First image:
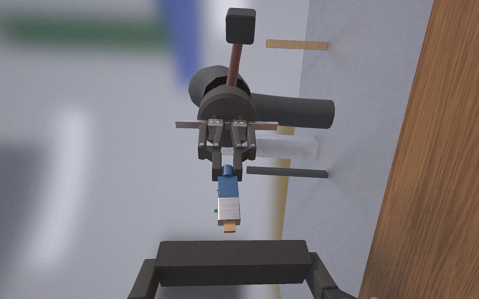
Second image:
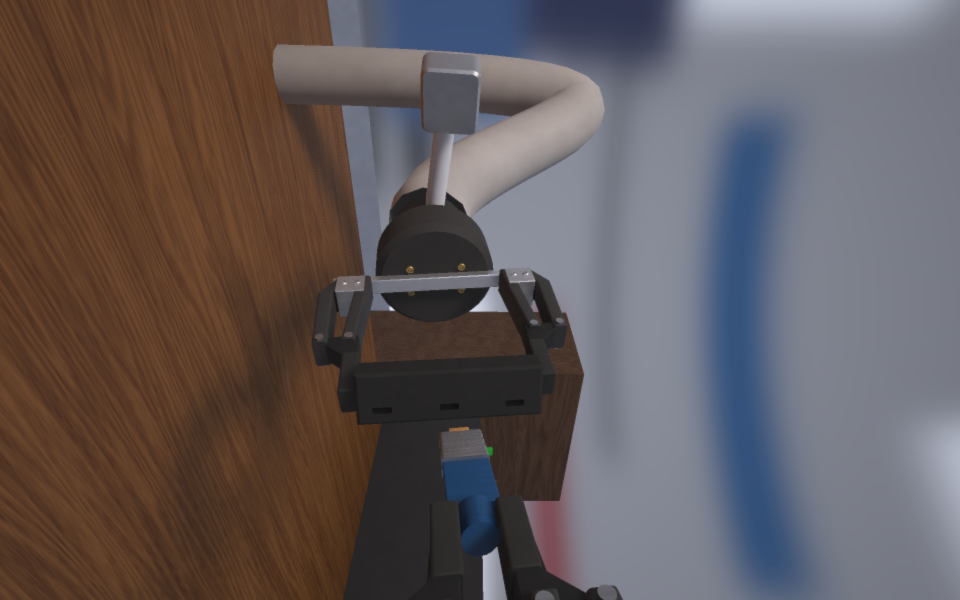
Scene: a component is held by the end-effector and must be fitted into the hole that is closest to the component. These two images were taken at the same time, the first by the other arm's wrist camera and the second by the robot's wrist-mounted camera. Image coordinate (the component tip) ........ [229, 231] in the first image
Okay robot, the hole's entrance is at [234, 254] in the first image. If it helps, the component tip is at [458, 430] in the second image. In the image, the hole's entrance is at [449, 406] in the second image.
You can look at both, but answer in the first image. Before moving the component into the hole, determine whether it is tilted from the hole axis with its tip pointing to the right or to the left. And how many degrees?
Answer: Right, 2°

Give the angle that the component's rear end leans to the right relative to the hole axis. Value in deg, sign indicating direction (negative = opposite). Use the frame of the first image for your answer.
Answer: -2

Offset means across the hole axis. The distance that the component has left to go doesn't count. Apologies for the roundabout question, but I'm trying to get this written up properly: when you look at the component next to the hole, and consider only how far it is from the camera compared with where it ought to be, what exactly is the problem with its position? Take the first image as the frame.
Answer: It's too far from the camera

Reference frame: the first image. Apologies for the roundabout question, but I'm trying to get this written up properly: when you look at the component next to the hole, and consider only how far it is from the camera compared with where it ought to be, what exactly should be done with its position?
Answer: Move it closer to the camera

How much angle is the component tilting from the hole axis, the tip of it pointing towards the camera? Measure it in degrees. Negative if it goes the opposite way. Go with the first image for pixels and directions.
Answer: -1

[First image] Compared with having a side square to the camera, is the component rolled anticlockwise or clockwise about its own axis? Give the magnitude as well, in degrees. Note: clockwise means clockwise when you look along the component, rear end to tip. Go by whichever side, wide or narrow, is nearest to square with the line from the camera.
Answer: Unclear from this view: somewhere between 5° clockwise and 30° anticlockwise. I'd look again from closer, or from another side.

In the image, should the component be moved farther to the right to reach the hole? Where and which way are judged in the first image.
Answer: Yes

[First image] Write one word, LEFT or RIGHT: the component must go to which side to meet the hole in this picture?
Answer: RIGHT
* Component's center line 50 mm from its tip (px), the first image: [227, 182]
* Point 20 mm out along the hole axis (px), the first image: [234, 228]
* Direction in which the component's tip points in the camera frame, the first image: [0.07, 0.62, -0.78]
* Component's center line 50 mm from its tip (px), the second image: [472, 501]
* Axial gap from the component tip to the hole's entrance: 19 mm
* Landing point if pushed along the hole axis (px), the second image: [456, 411]
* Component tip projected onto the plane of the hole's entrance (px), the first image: [229, 256]

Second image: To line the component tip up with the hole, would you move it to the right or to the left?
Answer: Left

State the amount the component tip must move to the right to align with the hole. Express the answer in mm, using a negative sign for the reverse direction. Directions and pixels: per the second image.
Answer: -3

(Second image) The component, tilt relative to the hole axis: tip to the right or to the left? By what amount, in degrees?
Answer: Left, 2°

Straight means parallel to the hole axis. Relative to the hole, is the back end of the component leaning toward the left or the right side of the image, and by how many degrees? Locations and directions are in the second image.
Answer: Toward the right side, 2 degrees
